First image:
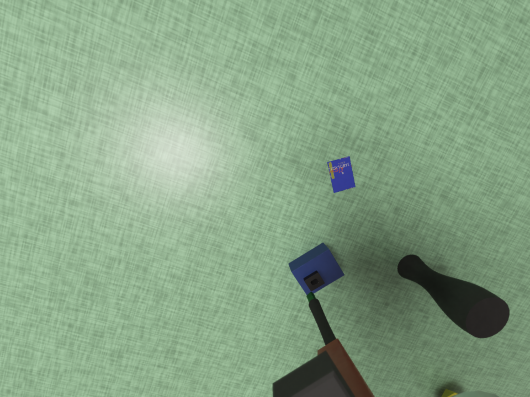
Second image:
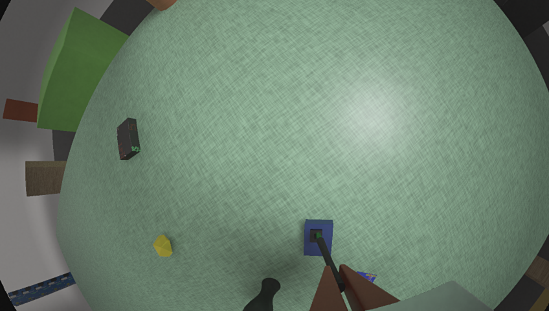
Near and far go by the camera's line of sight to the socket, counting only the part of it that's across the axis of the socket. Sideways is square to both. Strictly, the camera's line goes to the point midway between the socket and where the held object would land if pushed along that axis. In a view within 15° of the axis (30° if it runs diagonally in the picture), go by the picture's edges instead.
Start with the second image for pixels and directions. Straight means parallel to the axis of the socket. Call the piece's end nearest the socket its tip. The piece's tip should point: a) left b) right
b
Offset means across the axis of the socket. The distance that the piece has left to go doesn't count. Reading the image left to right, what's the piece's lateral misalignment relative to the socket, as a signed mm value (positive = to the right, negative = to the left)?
+2 mm
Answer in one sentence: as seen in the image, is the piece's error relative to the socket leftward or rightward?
Its error is rightward.
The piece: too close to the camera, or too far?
Too close
